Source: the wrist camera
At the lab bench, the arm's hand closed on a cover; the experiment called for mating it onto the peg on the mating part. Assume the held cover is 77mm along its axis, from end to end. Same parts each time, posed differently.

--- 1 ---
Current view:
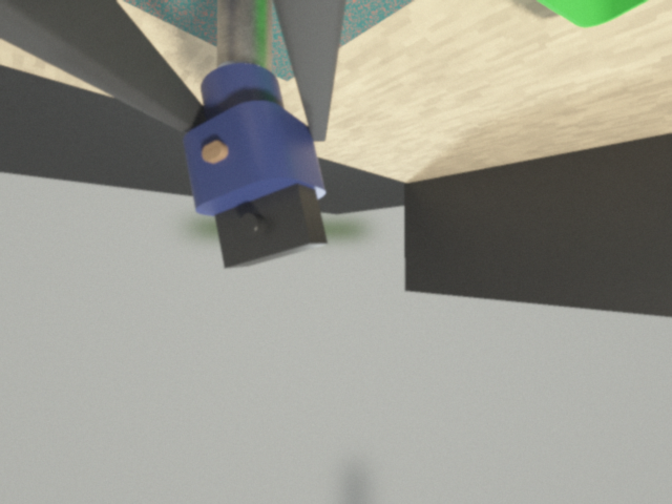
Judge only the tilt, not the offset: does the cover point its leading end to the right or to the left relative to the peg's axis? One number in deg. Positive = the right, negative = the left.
-11

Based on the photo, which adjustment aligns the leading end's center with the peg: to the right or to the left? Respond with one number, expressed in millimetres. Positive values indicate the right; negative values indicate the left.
1.5

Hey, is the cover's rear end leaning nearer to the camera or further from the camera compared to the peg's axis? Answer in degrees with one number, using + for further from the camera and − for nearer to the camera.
-8

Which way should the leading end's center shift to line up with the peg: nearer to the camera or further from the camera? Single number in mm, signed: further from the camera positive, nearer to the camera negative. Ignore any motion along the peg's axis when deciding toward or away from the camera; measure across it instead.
5.5

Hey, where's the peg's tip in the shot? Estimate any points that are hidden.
(245, 76)

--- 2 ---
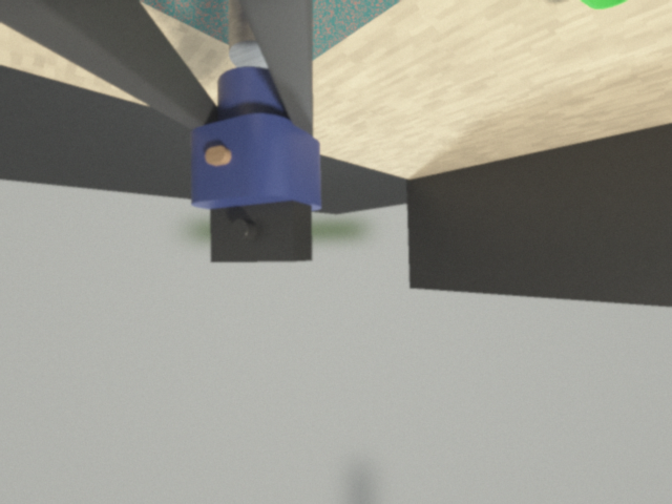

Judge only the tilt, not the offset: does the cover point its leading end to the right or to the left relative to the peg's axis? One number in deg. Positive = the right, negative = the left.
0

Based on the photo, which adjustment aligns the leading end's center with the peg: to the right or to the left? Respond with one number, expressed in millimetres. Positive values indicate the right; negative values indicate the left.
0.0

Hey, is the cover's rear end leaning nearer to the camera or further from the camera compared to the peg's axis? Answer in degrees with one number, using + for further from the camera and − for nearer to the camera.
0

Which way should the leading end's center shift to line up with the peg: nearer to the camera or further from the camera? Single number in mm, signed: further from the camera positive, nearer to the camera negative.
0.1

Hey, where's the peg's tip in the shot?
(258, 59)

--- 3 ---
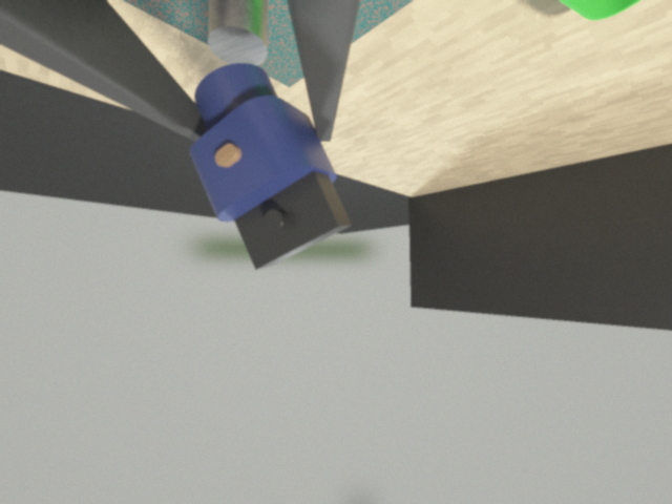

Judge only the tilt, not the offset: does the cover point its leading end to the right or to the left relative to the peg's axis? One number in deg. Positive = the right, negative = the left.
-23

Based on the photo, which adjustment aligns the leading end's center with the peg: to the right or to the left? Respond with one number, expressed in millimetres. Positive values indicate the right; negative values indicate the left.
1.4

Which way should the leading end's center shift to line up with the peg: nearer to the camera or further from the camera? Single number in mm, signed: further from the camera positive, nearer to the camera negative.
-5.3

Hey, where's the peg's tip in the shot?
(238, 48)

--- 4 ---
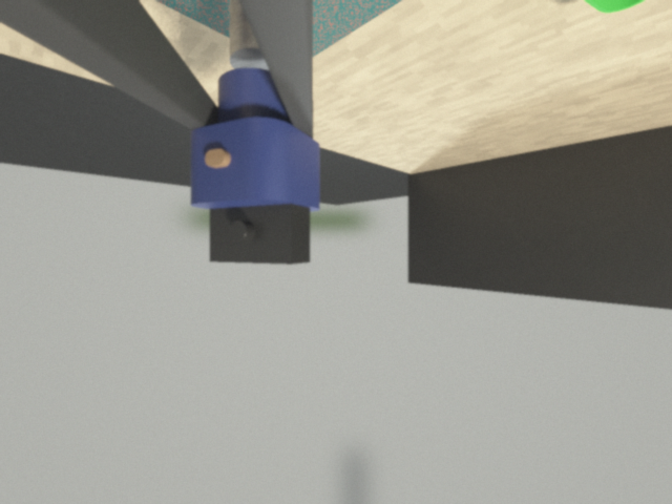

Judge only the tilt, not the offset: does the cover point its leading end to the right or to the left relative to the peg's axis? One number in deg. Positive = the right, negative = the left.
0

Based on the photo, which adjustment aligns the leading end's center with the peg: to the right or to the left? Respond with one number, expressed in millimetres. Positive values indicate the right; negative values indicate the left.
0.0

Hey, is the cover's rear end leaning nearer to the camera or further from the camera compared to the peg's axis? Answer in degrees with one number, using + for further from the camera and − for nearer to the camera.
0

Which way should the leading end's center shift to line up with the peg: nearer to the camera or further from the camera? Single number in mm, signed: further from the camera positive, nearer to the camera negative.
0.0

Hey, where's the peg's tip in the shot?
(259, 65)

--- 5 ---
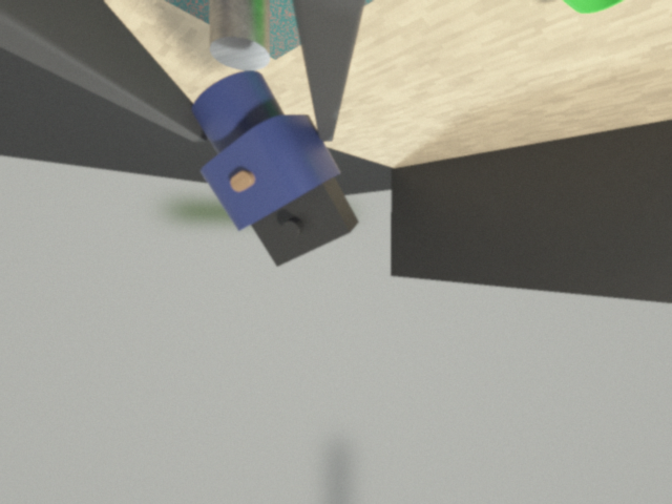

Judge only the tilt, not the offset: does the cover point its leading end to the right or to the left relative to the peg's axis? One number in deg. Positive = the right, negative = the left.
-31

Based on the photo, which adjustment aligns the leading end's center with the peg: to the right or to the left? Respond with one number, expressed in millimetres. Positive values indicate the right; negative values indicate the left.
5.1

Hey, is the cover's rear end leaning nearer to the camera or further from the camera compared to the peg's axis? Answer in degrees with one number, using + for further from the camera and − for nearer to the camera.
0

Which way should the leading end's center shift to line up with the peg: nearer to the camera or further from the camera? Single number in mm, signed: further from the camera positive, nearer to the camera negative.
-2.7

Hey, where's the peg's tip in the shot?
(240, 55)

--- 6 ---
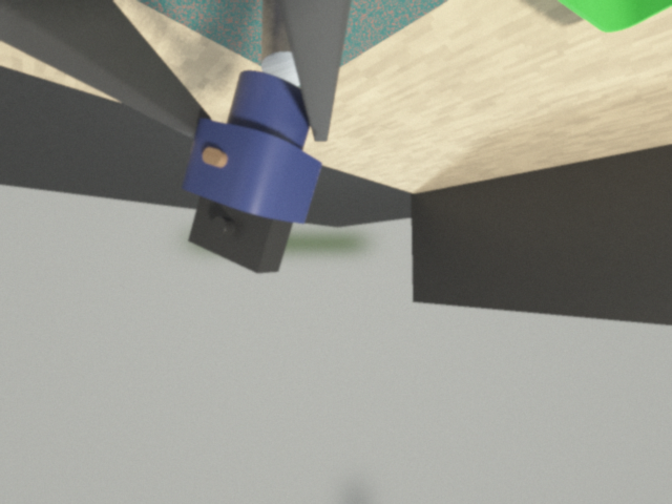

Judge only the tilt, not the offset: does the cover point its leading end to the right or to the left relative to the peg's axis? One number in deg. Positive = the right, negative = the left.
15

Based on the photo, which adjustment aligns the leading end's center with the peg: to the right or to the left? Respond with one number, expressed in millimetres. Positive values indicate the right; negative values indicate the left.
4.1

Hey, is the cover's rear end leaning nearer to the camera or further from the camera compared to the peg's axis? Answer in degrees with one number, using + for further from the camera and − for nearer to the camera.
13

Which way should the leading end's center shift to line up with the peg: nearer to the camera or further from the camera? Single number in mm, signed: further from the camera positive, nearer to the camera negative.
5.9

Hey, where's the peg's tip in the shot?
(288, 70)

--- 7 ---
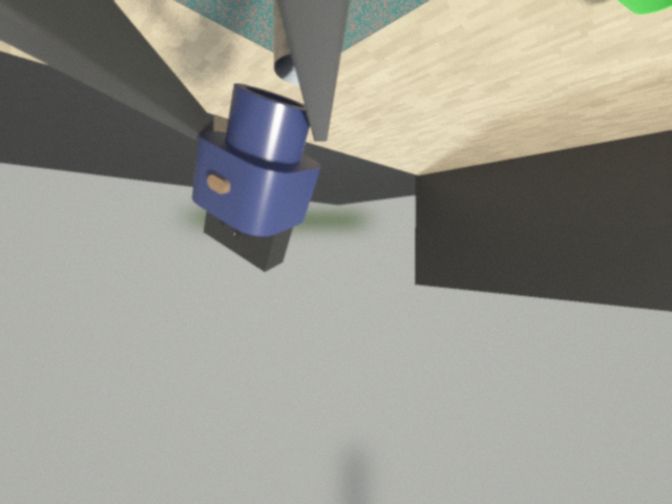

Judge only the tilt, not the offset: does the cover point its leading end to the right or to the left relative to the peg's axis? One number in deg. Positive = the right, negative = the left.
14

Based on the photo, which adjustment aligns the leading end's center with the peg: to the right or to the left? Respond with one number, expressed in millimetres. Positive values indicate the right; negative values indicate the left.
11.6

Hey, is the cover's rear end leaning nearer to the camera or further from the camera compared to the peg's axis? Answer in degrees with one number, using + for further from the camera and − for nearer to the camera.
30

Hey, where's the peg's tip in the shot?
(303, 70)

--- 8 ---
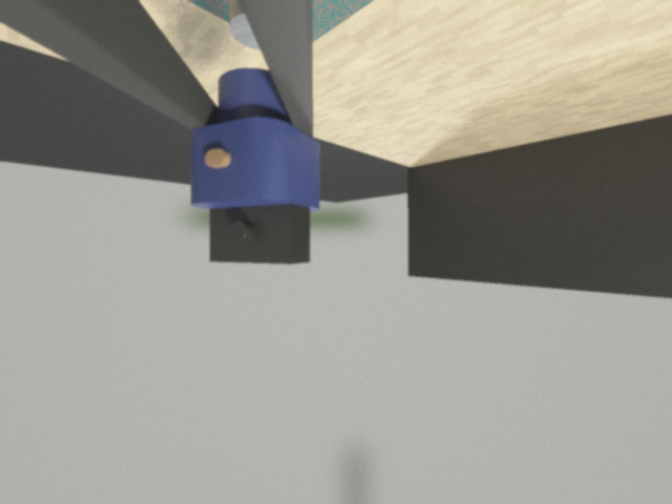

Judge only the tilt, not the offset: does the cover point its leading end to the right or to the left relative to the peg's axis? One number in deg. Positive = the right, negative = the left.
0

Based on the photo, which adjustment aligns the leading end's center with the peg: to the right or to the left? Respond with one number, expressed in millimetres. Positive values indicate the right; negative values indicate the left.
0.0

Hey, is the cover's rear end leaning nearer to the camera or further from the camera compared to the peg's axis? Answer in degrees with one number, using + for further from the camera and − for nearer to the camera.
0

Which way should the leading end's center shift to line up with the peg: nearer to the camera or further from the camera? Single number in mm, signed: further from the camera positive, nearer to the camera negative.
0.0

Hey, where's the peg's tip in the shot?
(258, 33)
